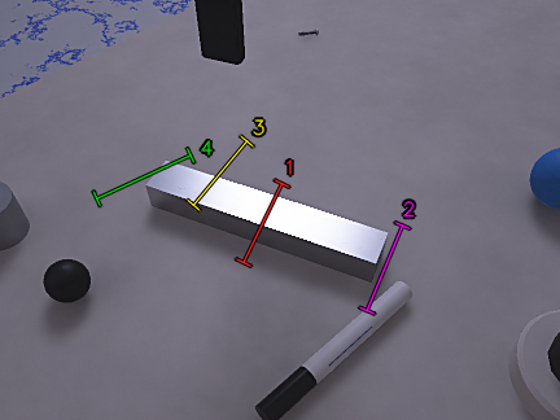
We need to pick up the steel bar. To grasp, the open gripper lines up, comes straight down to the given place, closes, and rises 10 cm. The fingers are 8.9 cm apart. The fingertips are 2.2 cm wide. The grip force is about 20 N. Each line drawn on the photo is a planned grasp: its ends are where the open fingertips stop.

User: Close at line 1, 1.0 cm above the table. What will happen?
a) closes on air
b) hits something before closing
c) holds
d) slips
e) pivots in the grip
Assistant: c
